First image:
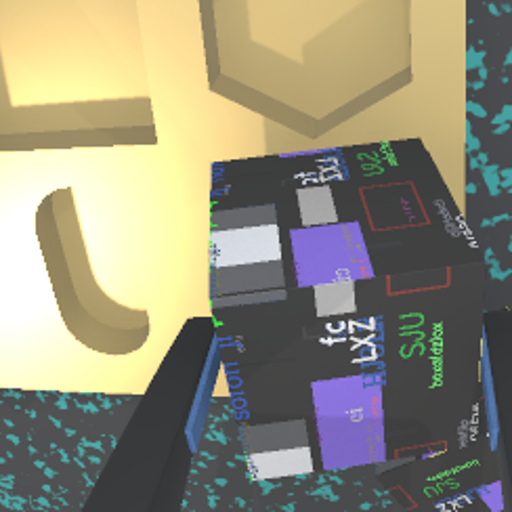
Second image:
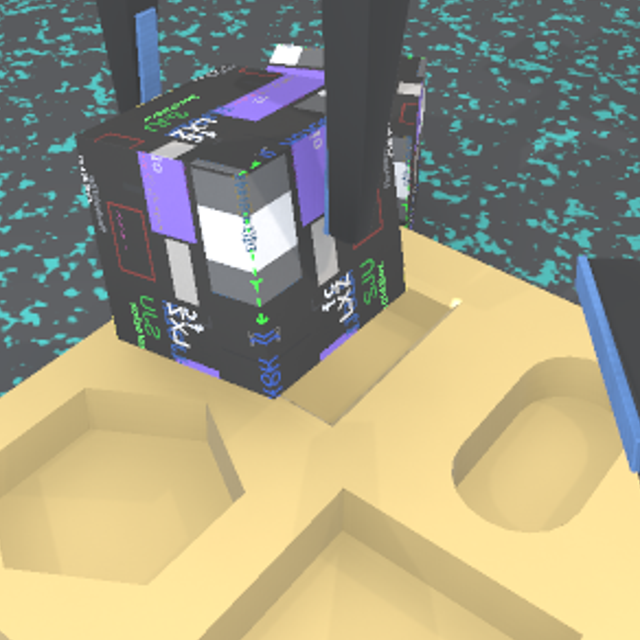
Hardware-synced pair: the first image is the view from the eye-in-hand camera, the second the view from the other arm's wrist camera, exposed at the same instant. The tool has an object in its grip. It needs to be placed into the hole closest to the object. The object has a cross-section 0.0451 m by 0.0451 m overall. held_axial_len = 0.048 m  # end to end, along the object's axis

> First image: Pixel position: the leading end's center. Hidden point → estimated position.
x=325, y=238

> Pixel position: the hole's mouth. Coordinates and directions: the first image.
x=325, y=274

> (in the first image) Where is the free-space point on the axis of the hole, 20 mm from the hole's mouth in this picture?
x=318, y=323

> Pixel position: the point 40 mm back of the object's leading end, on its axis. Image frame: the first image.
x=351, y=354

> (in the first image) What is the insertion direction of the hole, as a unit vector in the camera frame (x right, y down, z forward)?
[-0.01, -0.47, 0.88]

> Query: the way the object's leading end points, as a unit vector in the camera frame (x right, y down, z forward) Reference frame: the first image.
[-0.20, -0.50, 0.84]

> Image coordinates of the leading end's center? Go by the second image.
x=263, y=314

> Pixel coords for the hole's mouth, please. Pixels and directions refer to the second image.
x=312, y=311

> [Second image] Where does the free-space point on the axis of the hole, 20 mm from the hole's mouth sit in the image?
x=313, y=241

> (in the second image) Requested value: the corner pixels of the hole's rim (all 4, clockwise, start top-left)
x=167, y=322, x=297, y=227, x=452, y=301, x=331, y=416

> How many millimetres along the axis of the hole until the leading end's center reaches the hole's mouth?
8.3 mm

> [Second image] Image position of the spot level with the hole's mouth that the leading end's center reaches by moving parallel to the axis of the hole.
x=263, y=343

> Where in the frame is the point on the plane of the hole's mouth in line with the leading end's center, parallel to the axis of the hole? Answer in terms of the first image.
x=327, y=220

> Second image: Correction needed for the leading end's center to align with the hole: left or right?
right

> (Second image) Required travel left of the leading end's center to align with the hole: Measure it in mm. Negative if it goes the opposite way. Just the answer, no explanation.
-11.0

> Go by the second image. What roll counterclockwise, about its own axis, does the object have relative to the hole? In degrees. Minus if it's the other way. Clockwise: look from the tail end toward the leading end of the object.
0

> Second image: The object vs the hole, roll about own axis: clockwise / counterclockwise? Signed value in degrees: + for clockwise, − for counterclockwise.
0

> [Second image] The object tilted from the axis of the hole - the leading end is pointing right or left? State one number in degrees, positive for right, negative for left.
7

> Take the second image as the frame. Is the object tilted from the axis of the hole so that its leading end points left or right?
right

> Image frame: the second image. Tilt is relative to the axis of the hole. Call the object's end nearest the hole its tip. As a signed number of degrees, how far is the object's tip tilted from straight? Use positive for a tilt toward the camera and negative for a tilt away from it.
+9°

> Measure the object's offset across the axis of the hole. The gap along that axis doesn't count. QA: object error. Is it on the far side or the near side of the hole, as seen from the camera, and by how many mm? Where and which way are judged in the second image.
Near side, 10.6 mm

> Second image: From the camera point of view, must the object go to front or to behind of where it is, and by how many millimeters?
To behind, 10.6 mm

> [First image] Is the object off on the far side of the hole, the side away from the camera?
No

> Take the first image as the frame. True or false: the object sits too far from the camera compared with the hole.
False
